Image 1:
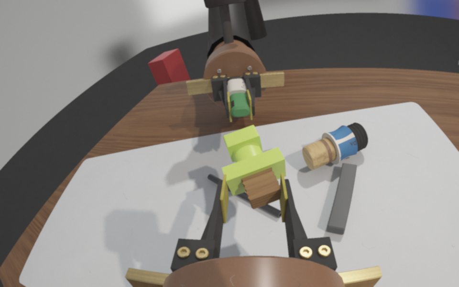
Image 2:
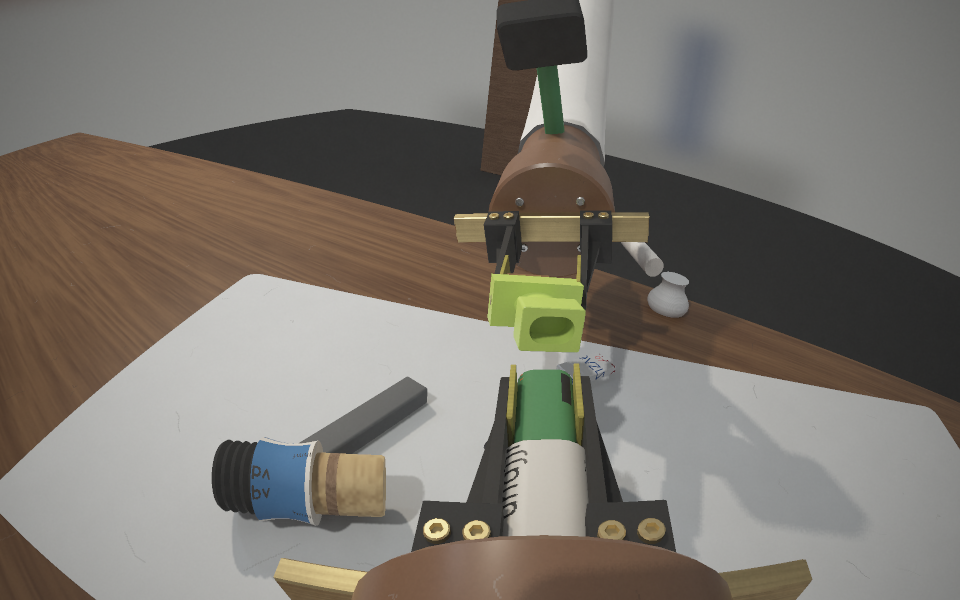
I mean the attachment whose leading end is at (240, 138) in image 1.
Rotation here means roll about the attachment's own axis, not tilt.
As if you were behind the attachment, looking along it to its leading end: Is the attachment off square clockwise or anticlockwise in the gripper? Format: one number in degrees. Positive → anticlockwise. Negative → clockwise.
8

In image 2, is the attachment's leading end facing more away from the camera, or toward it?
Toward

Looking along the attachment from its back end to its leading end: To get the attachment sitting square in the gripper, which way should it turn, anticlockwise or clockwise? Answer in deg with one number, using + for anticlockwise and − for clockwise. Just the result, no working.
-8
